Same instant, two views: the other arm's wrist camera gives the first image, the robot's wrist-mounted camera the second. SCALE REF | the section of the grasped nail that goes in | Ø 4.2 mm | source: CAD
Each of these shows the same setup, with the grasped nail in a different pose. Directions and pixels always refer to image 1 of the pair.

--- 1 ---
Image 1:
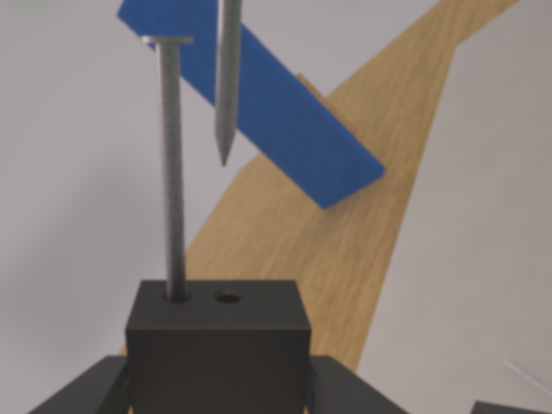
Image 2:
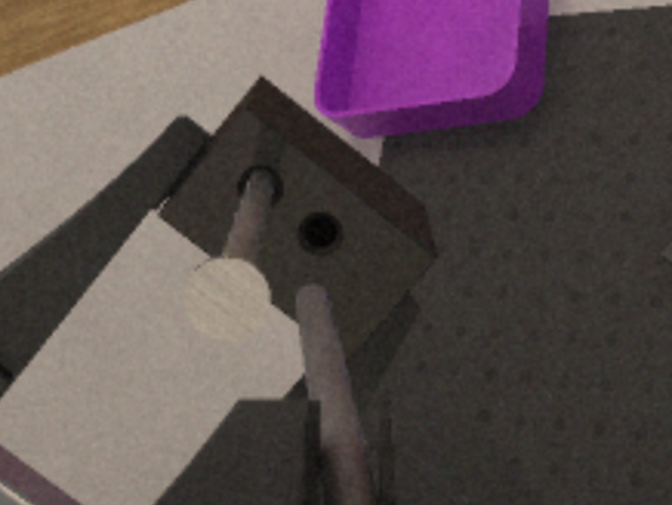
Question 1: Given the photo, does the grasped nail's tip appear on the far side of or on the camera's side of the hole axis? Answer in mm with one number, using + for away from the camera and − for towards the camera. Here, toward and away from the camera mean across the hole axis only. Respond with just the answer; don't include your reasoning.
0
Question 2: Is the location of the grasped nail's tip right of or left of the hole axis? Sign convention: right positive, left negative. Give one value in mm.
-1
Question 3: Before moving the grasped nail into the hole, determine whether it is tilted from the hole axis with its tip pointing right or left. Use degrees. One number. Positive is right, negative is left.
-2.0

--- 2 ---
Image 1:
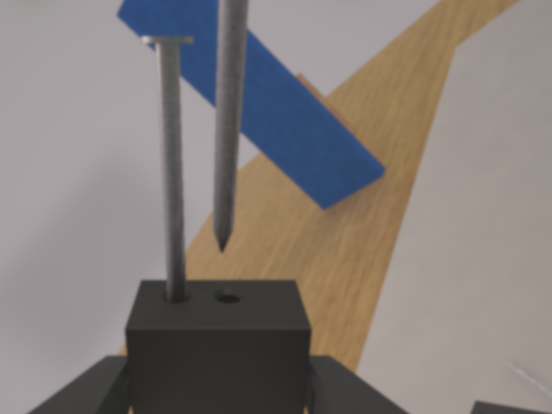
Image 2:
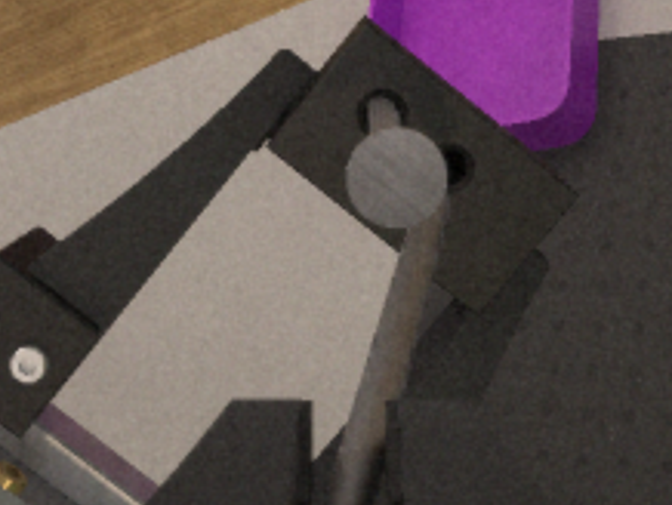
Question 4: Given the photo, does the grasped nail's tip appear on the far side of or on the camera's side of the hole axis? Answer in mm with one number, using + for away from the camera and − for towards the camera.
-1
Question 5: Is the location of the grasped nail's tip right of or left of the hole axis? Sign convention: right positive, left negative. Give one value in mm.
-2
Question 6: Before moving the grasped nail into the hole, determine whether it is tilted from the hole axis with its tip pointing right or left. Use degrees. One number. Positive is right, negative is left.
-2.0

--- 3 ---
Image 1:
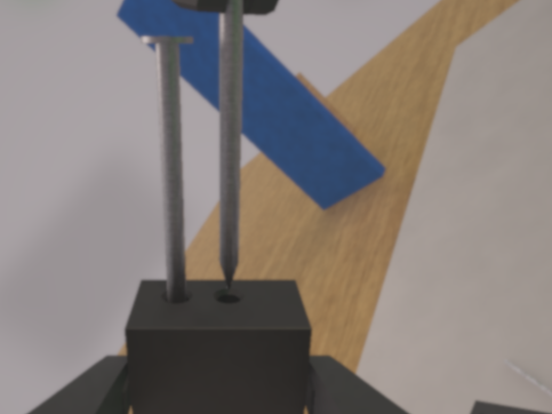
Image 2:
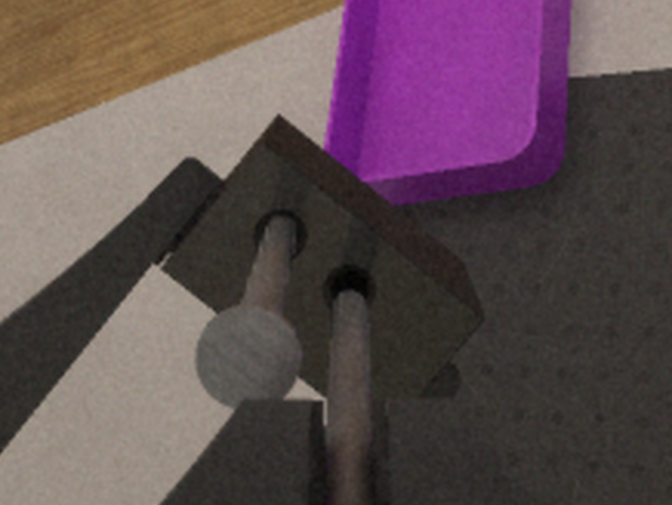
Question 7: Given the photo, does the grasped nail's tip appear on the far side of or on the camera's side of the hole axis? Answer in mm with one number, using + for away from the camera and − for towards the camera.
0
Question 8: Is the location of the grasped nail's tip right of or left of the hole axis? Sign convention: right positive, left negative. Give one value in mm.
0
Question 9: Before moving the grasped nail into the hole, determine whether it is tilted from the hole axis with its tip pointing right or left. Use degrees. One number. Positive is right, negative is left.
0.0

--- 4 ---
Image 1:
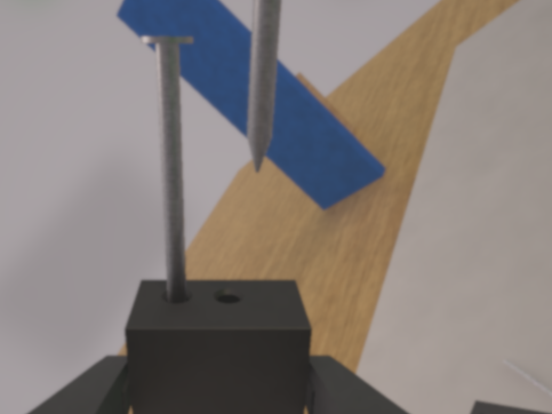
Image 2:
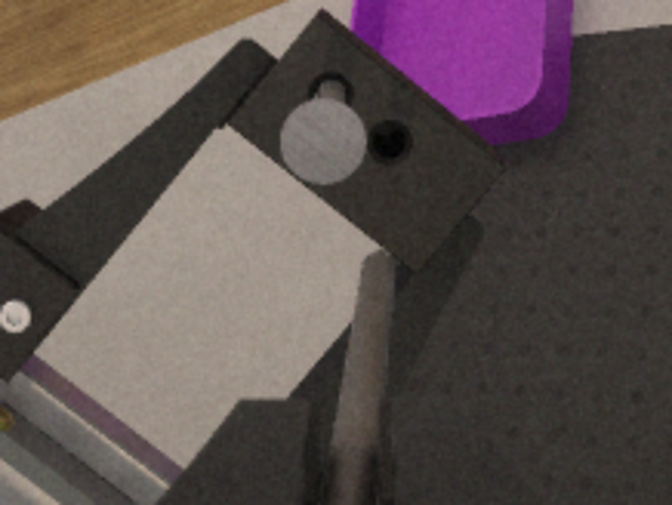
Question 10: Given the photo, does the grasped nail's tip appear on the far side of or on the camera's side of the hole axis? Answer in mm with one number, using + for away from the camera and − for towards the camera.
-9
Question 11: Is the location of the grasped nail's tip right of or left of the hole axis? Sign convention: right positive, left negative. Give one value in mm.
5
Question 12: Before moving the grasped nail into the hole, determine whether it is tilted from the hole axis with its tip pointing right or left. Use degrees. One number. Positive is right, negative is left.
-1.2

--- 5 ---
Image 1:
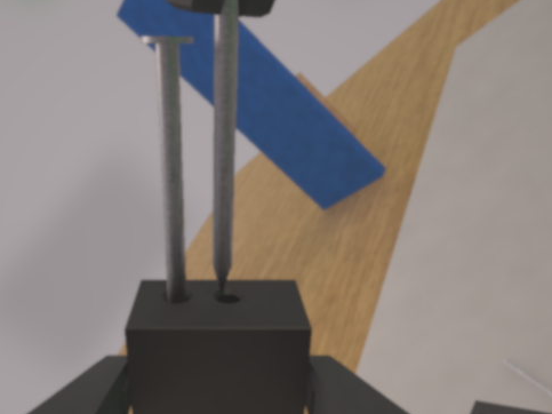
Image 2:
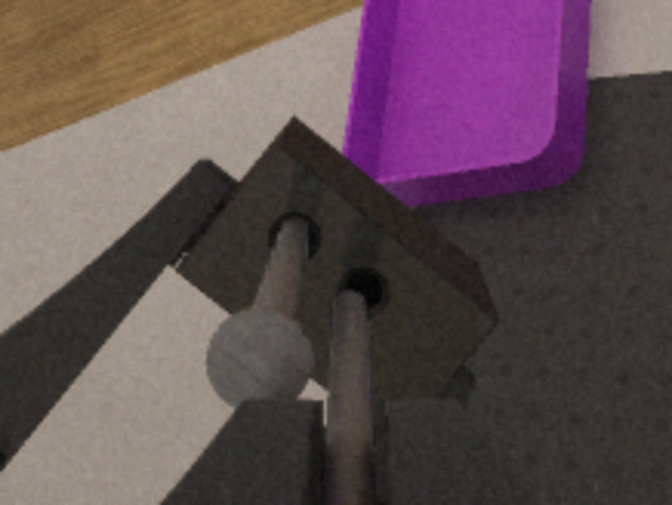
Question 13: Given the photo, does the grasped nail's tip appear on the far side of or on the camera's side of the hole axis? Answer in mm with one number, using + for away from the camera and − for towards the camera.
-1
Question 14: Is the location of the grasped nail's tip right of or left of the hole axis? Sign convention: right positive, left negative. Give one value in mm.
-1
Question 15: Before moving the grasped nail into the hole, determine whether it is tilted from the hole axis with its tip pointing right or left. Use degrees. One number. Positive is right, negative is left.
-0.7
